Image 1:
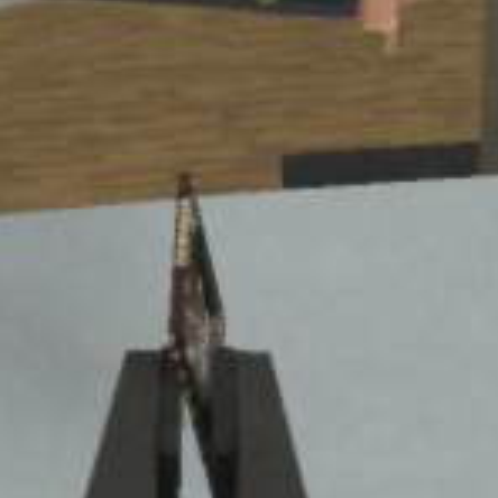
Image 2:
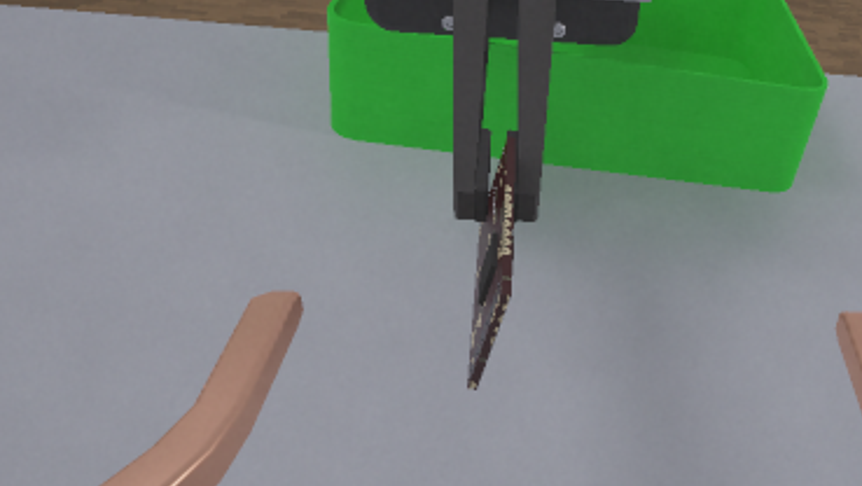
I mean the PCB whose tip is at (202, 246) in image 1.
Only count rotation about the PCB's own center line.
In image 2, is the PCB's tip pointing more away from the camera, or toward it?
Toward
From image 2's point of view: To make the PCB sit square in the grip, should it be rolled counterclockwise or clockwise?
Counterclockwise
